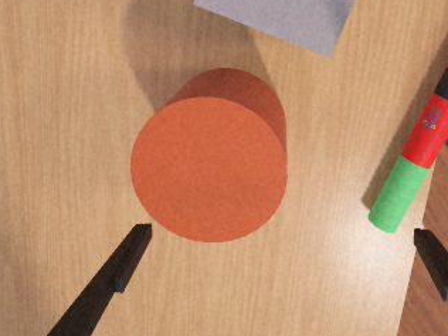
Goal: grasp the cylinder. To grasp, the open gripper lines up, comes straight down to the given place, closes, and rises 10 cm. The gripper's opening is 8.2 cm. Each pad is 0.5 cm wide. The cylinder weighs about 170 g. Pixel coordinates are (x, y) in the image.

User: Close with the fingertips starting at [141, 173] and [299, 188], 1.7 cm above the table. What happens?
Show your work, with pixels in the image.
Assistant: Way in: clear.
The fingers overlap it by 4.3 cm from their tips.
They meet a corner or a slope.
That's too steep for friction to hold.
Answer: It slips out as the fingers close.
